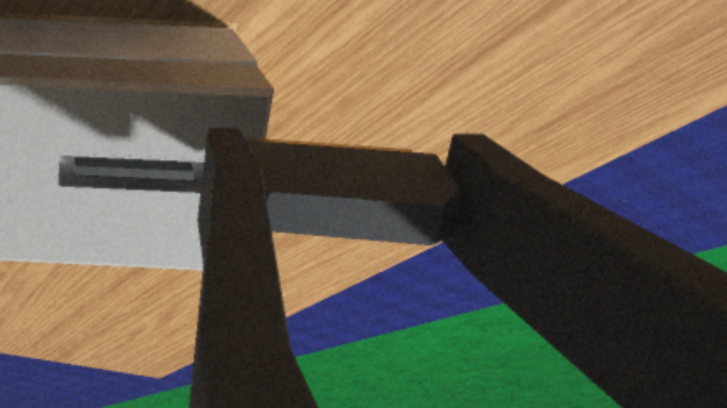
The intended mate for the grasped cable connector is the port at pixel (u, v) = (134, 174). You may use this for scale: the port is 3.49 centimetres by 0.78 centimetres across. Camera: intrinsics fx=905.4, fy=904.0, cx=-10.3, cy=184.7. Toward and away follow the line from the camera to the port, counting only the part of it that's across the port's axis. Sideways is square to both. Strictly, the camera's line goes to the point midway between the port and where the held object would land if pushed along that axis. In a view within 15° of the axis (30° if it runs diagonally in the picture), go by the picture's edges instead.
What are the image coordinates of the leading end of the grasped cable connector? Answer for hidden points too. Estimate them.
(327, 157)

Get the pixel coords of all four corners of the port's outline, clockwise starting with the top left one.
(59, 155), (213, 162), (208, 193), (57, 186)

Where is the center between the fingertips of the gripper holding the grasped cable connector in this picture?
(337, 179)

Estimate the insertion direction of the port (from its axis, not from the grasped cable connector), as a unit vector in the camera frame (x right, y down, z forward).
[0.04, -0.42, 0.91]

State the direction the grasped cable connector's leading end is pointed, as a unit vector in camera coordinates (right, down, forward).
[0.18, -0.41, 0.89]

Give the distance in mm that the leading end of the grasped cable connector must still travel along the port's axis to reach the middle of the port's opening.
4 mm

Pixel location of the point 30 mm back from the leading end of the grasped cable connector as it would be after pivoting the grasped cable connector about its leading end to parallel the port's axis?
(373, 218)

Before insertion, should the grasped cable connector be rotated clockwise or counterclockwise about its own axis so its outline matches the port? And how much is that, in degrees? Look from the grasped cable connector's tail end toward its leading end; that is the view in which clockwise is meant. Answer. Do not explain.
clockwise, 1°

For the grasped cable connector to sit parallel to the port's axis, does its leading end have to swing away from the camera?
no

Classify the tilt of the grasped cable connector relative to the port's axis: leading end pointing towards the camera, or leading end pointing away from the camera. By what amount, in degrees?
away, 4°
